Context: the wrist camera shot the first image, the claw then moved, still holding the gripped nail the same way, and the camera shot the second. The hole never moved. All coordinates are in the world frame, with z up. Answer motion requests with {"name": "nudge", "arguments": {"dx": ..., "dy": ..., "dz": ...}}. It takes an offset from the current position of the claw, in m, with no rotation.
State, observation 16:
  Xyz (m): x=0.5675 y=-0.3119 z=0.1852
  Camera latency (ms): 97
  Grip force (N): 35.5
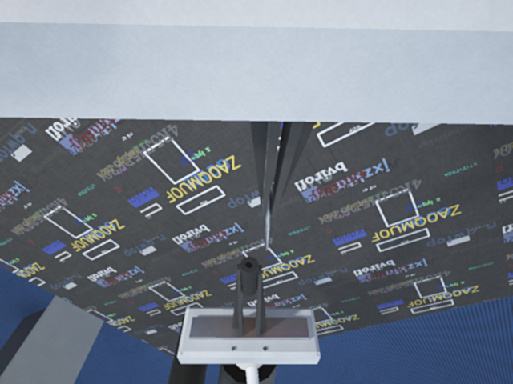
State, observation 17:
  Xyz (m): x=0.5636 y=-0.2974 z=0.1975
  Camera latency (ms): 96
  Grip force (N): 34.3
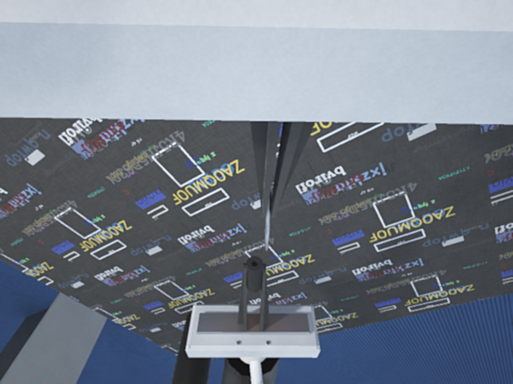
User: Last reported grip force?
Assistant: 34.3 N
